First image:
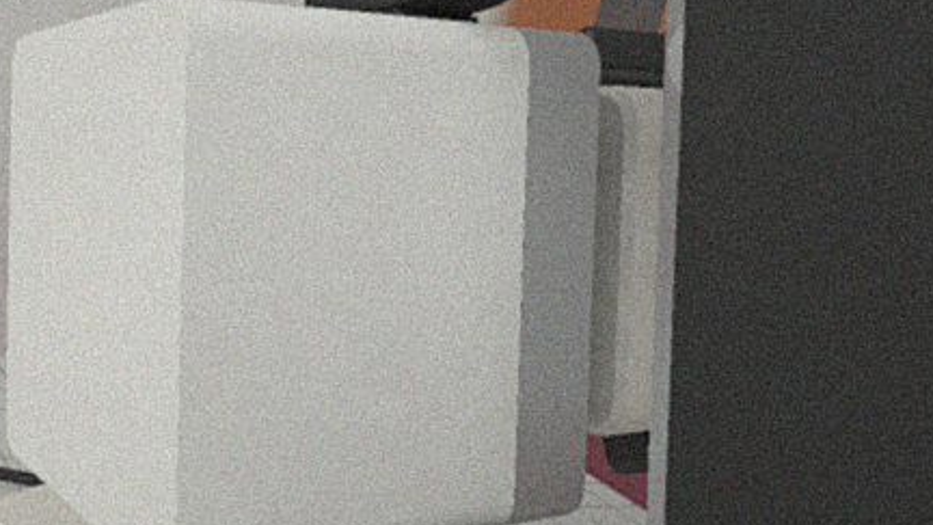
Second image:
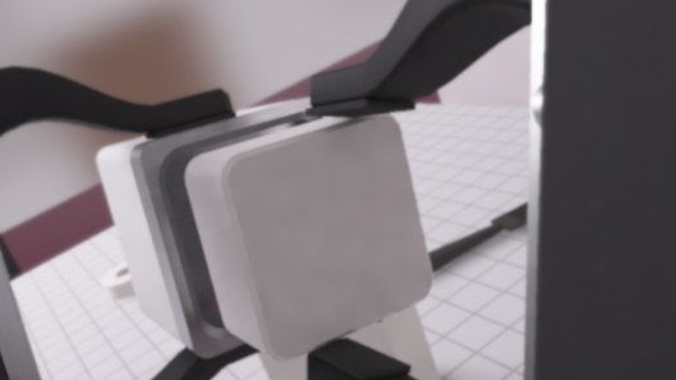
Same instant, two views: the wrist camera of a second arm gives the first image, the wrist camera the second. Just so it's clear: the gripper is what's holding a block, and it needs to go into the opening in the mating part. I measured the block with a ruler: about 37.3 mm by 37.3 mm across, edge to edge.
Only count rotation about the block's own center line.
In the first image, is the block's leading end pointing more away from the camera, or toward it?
Toward

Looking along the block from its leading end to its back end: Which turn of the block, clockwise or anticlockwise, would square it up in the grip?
Anticlockwise

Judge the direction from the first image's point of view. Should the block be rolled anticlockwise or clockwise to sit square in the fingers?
Anticlockwise

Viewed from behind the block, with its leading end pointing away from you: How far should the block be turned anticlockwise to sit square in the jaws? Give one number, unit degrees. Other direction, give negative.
-16.3

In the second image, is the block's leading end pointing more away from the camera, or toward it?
Away
